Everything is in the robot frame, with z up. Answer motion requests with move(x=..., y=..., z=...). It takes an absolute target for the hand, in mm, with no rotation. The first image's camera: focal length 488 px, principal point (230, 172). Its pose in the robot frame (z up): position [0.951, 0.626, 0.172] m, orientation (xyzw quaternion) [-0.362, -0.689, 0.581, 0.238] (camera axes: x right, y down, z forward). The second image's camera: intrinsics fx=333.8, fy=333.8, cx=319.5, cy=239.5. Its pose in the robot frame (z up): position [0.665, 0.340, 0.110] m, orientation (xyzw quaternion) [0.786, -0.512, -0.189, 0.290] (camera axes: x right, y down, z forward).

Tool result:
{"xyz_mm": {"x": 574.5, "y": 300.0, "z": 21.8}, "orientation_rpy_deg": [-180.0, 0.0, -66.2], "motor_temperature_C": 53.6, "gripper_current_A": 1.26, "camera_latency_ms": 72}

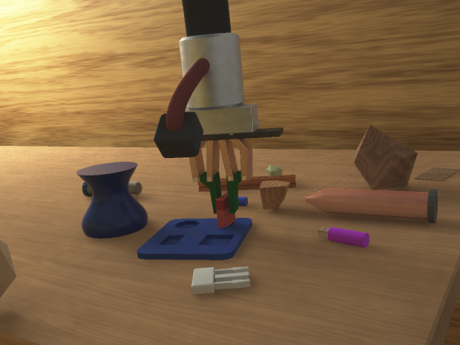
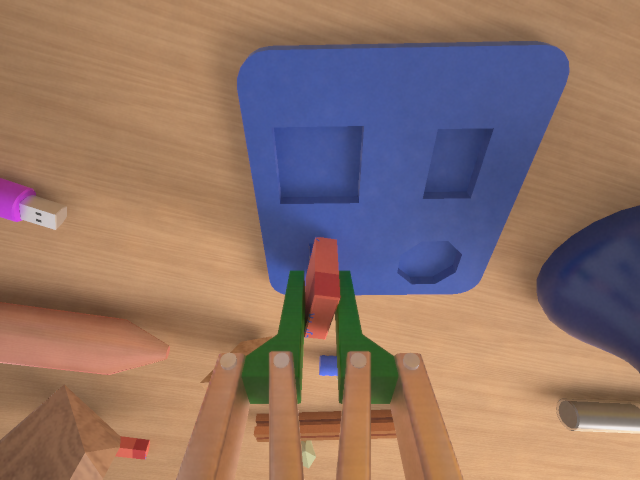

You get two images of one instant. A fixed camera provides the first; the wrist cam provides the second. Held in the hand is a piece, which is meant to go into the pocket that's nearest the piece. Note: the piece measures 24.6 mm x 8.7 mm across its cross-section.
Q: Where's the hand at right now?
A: {"x": 574.5, "y": 300.0, "z": 21.8}
